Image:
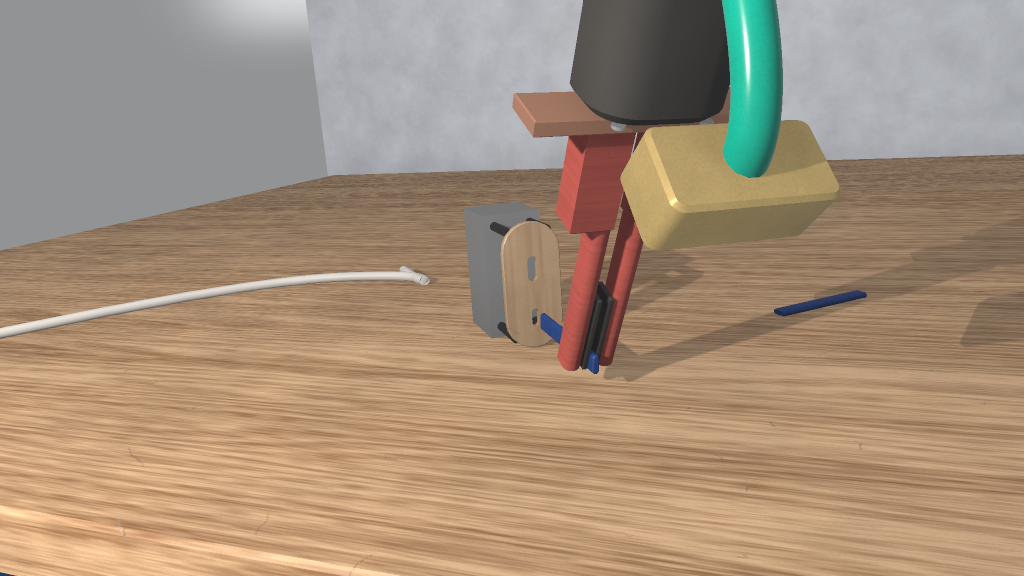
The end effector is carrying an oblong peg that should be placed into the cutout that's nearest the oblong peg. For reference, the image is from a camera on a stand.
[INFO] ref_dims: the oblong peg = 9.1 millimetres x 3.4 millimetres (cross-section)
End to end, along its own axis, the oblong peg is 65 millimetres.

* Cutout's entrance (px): (535, 317)
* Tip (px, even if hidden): (543, 320)
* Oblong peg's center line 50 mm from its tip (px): (582, 353)
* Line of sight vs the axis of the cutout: 26 degrees
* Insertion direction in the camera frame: [-0.32, -0.22, 0.92]
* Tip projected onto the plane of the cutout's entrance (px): (535, 315)

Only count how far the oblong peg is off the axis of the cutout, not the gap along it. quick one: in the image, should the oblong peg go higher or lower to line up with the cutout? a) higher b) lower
b

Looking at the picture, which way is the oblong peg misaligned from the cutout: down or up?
Up

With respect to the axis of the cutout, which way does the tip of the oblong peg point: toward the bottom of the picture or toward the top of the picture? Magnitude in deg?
Up, 3 degrees

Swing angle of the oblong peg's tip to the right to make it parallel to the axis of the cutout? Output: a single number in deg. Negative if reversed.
0

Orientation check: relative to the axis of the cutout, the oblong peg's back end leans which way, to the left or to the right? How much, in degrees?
0 degrees
